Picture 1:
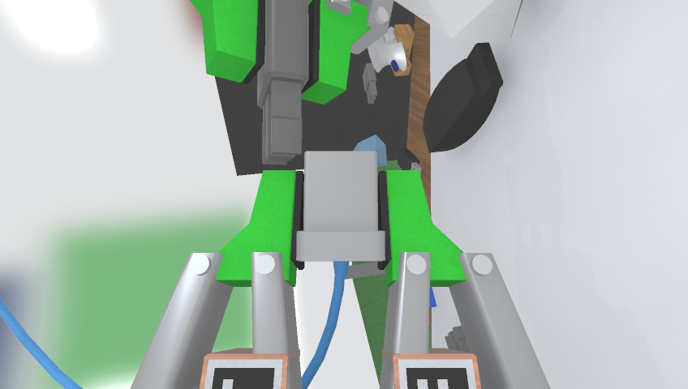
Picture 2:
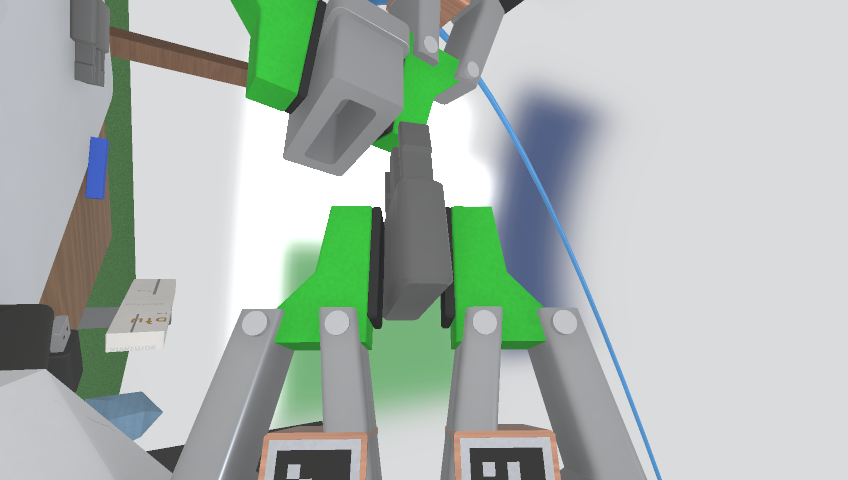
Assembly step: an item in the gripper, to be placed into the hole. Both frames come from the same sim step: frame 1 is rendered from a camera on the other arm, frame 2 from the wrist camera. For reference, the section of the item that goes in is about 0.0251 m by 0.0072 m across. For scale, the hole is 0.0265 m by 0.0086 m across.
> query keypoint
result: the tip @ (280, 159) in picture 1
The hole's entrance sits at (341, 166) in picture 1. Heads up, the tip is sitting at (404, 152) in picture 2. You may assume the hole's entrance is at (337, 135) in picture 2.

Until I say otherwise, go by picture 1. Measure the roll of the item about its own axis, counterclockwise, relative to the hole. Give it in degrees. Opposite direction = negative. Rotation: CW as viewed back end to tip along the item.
20

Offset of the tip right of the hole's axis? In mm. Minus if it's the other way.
-17

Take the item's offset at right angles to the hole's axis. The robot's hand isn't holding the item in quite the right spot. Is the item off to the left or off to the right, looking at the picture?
It's off to the left.

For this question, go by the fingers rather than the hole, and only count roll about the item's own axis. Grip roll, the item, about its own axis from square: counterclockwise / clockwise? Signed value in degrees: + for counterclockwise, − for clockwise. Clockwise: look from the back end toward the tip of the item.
-13

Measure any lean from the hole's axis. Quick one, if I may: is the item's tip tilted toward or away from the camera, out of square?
Away

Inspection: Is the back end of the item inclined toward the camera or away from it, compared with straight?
The back end is inclined 4° toward the camera.

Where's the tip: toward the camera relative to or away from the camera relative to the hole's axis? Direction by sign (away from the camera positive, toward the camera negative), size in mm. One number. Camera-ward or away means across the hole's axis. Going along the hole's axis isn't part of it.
-3

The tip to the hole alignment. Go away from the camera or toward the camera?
Away

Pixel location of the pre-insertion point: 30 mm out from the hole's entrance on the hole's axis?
(341, 68)

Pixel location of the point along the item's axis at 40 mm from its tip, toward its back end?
(280, 18)

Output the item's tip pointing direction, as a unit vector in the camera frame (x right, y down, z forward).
[0.01, 1.00, -0.04]

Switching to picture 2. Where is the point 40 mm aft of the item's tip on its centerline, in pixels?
(412, 300)

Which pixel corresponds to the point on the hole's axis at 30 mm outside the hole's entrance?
(328, 248)

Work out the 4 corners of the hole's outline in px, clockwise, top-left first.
(344, 96), (379, 112), (333, 166), (302, 156)

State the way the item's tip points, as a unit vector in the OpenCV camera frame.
[-0.07, -0.90, 0.44]

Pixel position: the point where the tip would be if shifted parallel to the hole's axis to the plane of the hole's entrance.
(404, 149)

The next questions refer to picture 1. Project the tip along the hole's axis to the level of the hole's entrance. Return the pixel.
(280, 162)
